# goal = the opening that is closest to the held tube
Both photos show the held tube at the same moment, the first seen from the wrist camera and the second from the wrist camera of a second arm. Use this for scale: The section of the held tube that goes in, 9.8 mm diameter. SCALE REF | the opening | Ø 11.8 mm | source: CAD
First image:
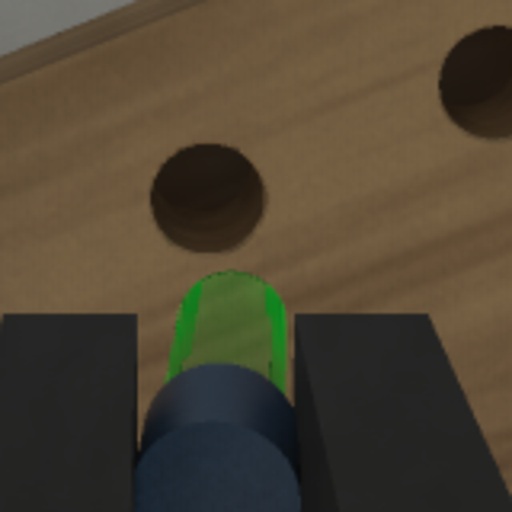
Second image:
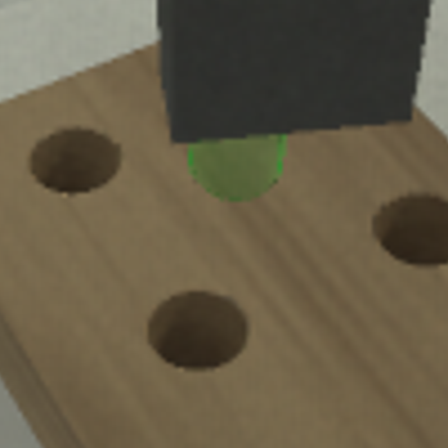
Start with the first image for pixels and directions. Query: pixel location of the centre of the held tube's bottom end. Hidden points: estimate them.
(232, 319)

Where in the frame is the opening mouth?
(207, 199)

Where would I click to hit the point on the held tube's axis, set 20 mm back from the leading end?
(224, 406)

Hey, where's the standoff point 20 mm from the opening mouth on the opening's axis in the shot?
(220, 258)

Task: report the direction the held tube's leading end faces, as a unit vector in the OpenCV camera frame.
[0.08, -0.20, 0.98]

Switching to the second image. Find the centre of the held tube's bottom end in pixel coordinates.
(235, 167)

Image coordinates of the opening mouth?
(197, 328)

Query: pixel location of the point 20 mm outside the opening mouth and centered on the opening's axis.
(199, 214)

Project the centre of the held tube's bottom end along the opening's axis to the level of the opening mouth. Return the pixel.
(228, 320)

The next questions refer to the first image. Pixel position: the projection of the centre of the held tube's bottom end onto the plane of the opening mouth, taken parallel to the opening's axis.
(214, 235)

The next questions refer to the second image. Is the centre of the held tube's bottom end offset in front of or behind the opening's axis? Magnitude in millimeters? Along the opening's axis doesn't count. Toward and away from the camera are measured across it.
1.3 mm behind

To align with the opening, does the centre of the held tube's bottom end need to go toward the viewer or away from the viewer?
Toward
